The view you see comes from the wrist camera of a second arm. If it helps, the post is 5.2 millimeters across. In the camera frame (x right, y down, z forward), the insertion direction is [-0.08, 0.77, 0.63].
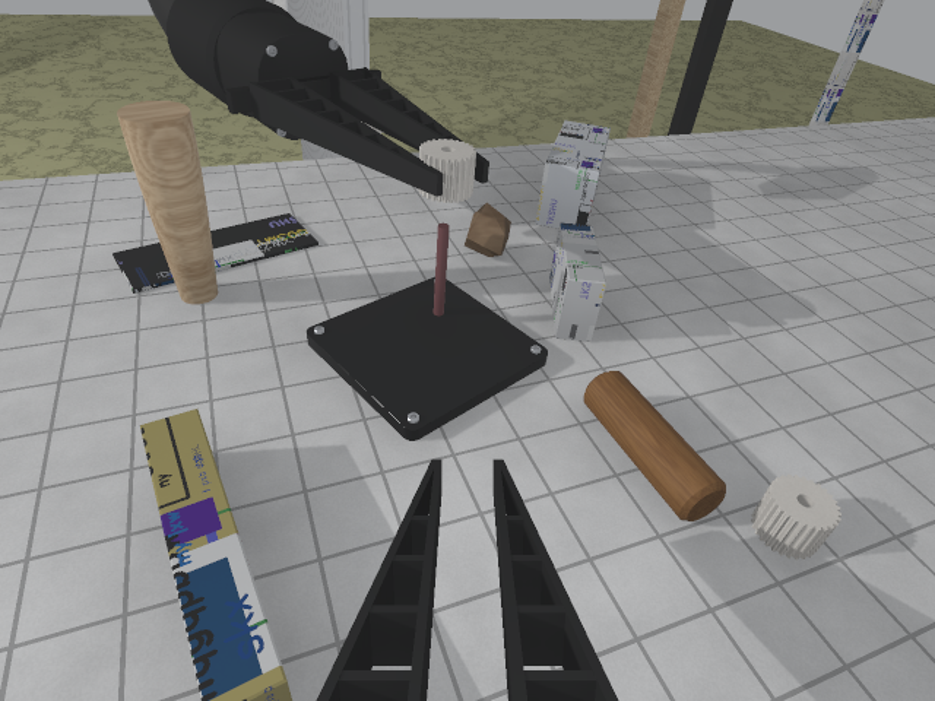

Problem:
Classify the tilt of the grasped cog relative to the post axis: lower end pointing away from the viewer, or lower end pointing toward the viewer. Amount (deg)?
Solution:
0°
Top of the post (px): [443, 225]
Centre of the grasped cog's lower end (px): [445, 190]
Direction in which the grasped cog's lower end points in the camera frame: [-0.08, 0.77, 0.63]
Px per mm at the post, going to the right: 2.3
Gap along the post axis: 16.3 mm
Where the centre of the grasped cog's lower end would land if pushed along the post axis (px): [443, 225]
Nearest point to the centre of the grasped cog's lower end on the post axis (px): [445, 191]
